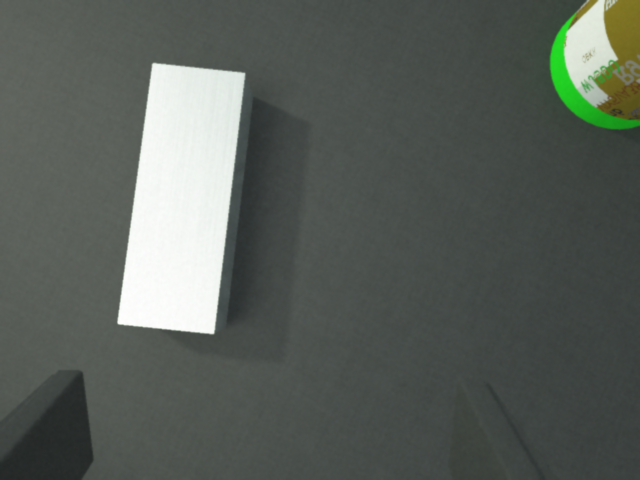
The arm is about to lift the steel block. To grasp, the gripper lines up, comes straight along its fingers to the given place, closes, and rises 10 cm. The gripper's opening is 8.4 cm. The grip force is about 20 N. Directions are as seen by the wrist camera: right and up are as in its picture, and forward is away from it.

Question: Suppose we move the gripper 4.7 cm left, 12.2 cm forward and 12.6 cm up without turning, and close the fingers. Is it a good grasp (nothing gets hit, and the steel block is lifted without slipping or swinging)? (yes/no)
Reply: no

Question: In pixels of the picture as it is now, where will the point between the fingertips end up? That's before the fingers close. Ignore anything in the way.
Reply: (197, 65)

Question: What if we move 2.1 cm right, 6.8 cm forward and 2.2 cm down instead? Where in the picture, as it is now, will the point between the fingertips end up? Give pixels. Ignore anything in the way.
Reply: (344, 411)

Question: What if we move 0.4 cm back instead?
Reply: (269, 426)

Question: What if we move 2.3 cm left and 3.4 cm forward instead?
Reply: (205, 378)
